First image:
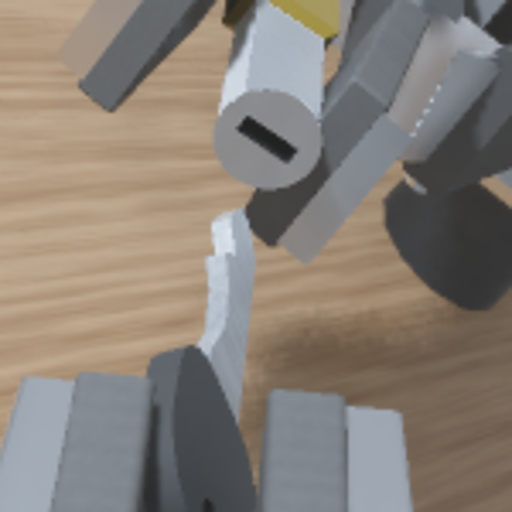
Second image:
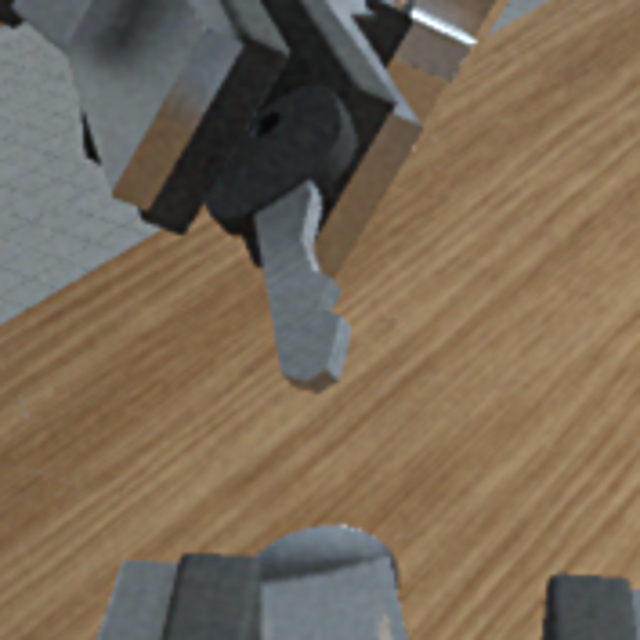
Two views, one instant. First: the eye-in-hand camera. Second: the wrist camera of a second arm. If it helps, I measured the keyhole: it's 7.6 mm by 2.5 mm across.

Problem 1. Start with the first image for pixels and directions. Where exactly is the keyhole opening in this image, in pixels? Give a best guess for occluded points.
(267, 139)
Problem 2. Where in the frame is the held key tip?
(237, 219)
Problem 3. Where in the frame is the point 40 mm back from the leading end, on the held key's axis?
(199, 491)
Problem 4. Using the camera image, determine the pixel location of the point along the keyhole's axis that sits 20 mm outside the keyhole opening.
(257, 230)
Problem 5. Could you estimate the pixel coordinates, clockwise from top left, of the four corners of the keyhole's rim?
(247, 114), (299, 149), (287, 164), (235, 129)
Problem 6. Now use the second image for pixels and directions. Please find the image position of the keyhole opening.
(318, 590)
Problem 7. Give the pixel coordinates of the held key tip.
(322, 381)
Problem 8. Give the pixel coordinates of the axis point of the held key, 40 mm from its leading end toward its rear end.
(276, 153)
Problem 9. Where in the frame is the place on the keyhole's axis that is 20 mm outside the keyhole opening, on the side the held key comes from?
(290, 419)
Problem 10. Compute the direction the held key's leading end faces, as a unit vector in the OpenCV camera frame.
[0.20, 0.40, -0.90]
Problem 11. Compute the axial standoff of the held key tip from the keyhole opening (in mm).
23.1 mm
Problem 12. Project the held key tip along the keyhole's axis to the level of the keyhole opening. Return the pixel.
(360, 572)
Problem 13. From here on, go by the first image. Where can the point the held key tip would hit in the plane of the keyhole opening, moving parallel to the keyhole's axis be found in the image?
(251, 115)
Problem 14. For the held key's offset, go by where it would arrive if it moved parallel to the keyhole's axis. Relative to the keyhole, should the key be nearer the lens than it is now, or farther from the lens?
Farther
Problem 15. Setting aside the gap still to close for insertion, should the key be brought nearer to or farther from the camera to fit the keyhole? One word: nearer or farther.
farther
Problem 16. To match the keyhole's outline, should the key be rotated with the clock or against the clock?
against
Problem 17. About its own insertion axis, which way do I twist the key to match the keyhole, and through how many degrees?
Counterclockwise, through 34 degrees.
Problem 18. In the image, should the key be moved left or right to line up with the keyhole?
Right
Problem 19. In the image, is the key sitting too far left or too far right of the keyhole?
Left
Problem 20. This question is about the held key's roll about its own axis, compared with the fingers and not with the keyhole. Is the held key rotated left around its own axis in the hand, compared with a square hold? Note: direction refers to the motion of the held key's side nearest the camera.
yes
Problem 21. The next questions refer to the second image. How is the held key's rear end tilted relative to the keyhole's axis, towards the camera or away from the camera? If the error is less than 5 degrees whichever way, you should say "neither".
neither
